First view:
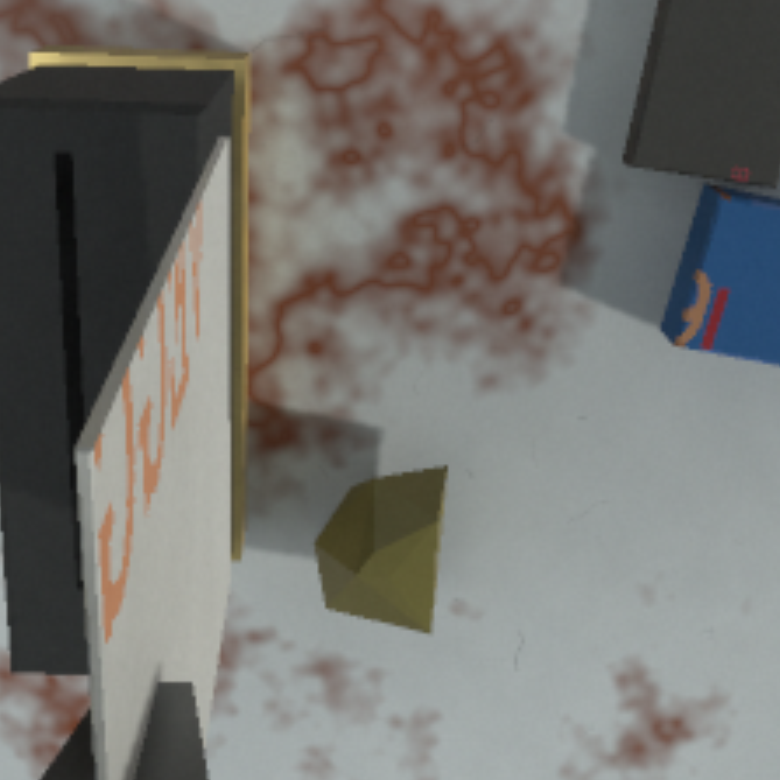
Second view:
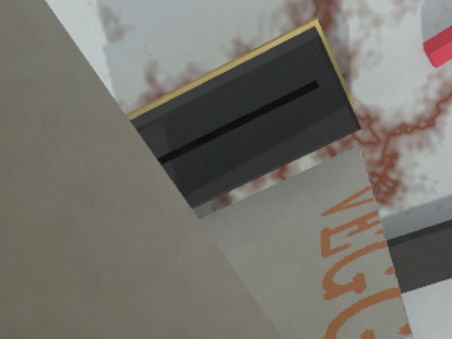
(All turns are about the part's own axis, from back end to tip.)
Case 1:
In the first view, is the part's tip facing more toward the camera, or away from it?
Away
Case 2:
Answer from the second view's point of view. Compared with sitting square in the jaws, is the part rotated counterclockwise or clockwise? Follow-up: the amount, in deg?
3° clockwise
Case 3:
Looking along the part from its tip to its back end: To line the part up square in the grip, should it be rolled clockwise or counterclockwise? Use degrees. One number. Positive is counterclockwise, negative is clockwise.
-3
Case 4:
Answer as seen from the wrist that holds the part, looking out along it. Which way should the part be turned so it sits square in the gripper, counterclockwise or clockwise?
Counterclockwise
